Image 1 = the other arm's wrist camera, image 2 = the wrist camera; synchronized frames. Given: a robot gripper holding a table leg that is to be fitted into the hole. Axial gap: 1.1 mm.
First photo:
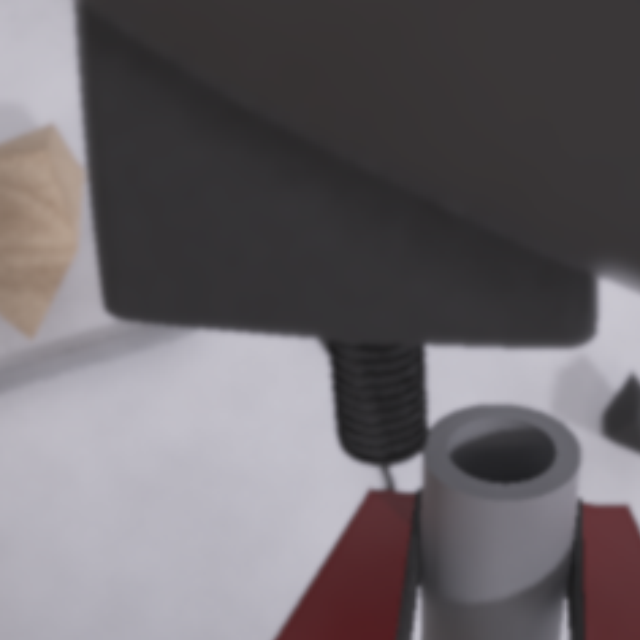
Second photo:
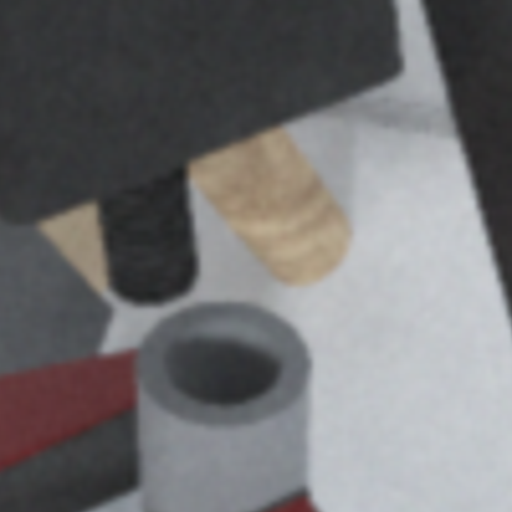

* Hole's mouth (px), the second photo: (223, 361)
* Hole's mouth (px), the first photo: (502, 449)
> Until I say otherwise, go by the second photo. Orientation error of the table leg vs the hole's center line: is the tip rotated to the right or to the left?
Right
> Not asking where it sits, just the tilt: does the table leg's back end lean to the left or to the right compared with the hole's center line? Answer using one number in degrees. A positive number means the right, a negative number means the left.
-4.3
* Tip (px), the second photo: (153, 277)
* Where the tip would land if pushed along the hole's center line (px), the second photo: (154, 288)
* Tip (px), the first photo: (382, 438)
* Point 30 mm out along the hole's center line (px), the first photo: (521, 134)
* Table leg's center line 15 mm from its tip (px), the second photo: (134, 127)
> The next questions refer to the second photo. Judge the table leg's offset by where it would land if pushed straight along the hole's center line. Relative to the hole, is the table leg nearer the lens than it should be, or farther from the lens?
Farther
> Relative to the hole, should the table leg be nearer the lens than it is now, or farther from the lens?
Nearer
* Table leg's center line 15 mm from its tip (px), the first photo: (374, 298)
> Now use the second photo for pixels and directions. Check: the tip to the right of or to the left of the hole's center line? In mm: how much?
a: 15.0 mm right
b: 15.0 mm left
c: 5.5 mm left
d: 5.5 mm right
c
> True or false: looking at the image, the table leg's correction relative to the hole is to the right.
True
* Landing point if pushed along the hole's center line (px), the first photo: (382, 448)
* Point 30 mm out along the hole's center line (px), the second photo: (219, 37)
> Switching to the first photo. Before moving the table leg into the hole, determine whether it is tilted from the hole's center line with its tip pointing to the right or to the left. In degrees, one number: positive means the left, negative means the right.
-2.1
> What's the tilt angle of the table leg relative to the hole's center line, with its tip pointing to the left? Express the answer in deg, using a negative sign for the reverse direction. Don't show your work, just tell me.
-2.1
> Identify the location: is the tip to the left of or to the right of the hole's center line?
Left
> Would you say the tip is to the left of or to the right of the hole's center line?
Left
